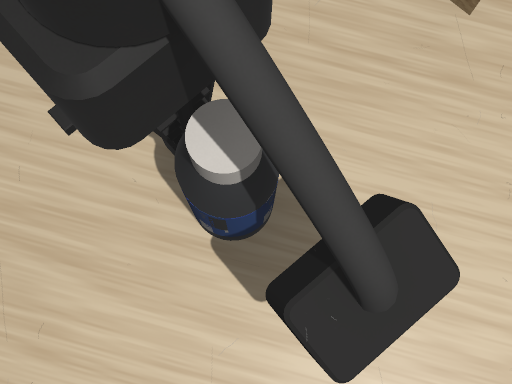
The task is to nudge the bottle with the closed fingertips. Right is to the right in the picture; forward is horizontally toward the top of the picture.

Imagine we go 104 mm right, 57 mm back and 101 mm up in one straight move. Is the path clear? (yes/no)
no
